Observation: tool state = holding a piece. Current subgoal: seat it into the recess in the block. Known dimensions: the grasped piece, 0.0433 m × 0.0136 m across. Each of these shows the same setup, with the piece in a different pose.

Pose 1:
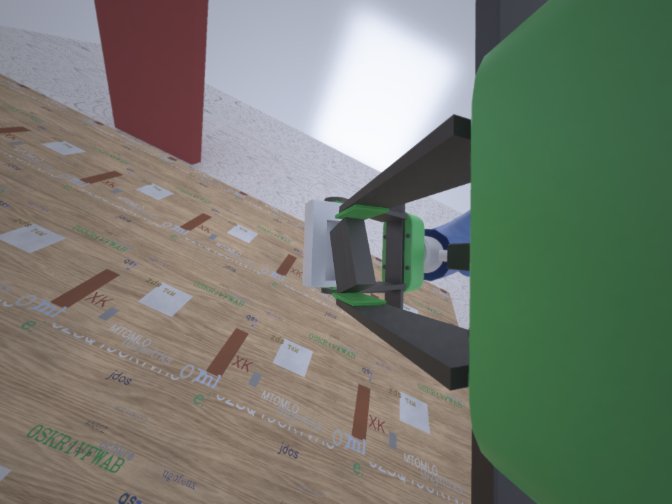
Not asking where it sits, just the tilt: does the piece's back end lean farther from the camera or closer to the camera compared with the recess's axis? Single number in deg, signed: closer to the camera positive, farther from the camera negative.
-4

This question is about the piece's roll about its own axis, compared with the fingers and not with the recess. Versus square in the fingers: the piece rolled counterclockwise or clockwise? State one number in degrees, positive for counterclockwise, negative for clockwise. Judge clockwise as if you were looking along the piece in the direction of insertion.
-1

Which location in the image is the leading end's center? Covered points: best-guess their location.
x=342, y=262

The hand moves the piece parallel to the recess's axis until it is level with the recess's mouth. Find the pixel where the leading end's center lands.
x=334, y=261

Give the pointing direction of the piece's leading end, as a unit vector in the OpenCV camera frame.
[-0.45, 0.37, 0.81]

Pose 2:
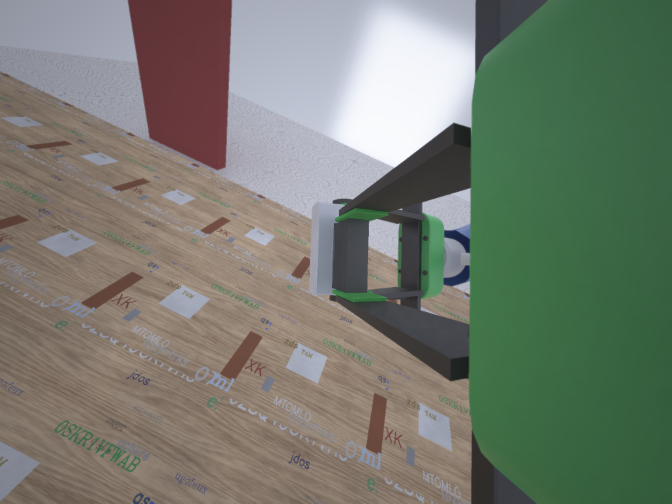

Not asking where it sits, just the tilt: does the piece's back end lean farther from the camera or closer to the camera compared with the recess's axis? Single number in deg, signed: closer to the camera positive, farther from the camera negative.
0

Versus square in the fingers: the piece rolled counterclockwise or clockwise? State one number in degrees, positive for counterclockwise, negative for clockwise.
0

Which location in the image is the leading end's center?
x=343, y=256

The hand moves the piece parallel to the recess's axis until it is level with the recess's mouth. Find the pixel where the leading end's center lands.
x=342, y=256

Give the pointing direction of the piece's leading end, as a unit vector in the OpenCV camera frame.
[-0.34, 0.03, 0.94]
